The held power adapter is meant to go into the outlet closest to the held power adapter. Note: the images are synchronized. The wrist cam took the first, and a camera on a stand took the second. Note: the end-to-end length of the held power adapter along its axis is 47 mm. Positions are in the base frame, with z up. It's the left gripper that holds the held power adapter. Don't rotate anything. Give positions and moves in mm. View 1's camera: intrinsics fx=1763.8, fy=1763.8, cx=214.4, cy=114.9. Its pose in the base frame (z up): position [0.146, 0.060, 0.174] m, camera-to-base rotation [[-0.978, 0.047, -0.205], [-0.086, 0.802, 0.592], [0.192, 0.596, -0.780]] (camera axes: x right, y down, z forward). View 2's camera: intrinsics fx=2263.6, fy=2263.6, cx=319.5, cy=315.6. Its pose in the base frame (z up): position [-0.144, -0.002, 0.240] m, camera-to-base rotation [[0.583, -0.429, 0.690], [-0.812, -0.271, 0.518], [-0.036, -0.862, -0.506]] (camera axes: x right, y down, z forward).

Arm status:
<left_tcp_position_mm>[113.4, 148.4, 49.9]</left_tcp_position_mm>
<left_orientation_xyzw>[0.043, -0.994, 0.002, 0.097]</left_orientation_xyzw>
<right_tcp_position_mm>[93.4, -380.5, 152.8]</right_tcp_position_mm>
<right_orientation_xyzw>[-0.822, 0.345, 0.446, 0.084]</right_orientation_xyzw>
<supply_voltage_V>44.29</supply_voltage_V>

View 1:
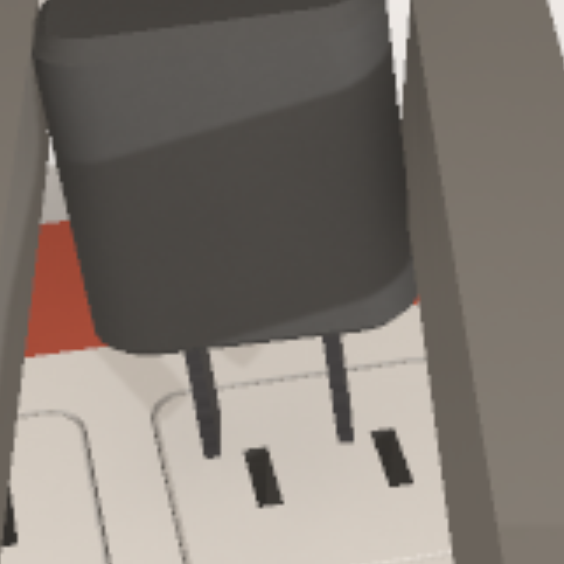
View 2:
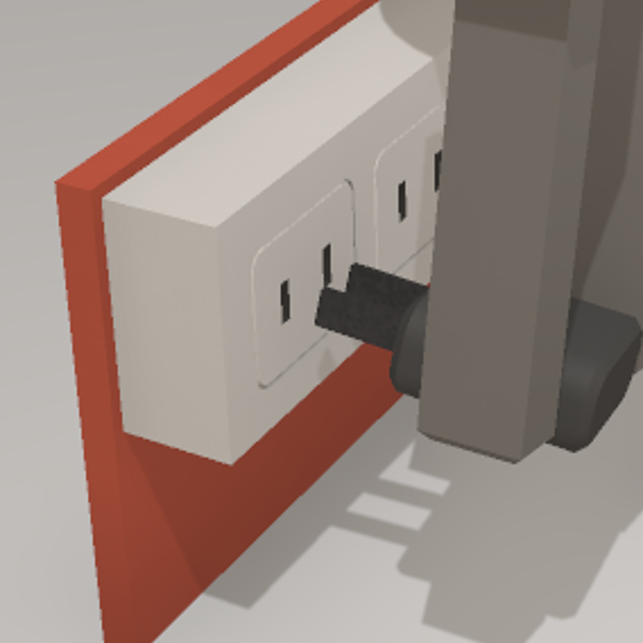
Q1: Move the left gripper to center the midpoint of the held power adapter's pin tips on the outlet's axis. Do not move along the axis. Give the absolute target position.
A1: [109.3, 148.0, 53.0]

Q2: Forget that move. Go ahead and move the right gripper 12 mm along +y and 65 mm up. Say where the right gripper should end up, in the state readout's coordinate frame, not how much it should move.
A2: [93.4, -368.5, 217.8]

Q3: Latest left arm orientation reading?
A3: [0.043, -0.994, 0.002, 0.097]
